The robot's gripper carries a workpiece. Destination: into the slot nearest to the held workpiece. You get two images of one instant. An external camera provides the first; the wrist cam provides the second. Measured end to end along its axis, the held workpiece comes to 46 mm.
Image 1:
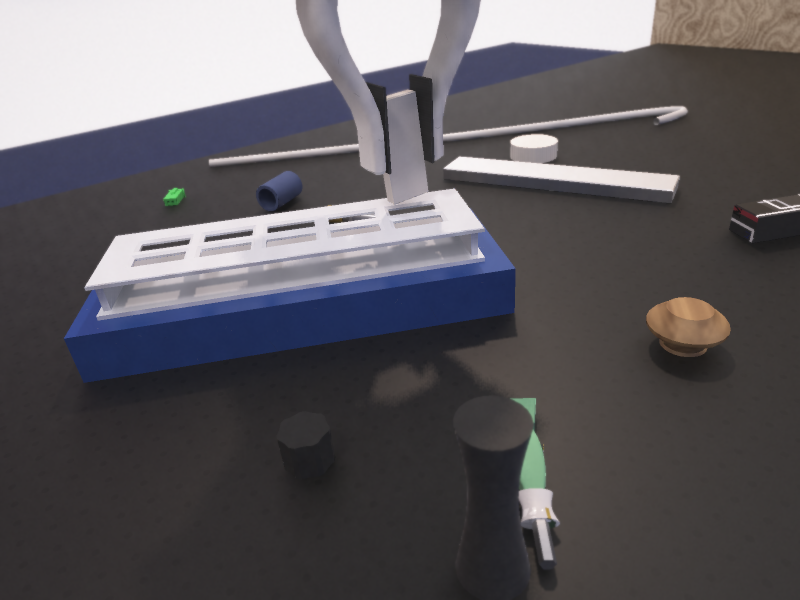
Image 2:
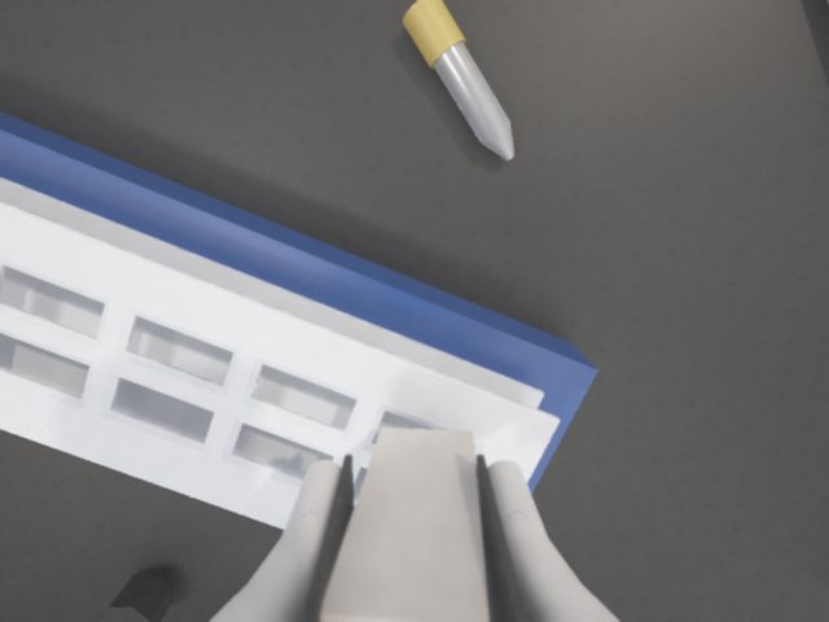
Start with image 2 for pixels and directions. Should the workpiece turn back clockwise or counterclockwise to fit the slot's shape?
clockwise

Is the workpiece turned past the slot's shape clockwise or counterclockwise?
counterclockwise

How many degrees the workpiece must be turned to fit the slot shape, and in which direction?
22° clockwise

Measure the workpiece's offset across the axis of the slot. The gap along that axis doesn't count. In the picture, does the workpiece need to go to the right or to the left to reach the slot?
It needs to go to the left.

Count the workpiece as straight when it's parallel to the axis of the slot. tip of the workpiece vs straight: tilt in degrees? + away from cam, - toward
+2°

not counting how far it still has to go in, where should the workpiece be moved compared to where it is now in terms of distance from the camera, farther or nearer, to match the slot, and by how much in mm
farther, 3.5 mm

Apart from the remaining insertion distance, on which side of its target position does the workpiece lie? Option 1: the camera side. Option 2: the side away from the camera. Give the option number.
1

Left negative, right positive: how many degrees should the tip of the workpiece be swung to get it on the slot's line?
-4°

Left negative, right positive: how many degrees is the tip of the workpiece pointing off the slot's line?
4°
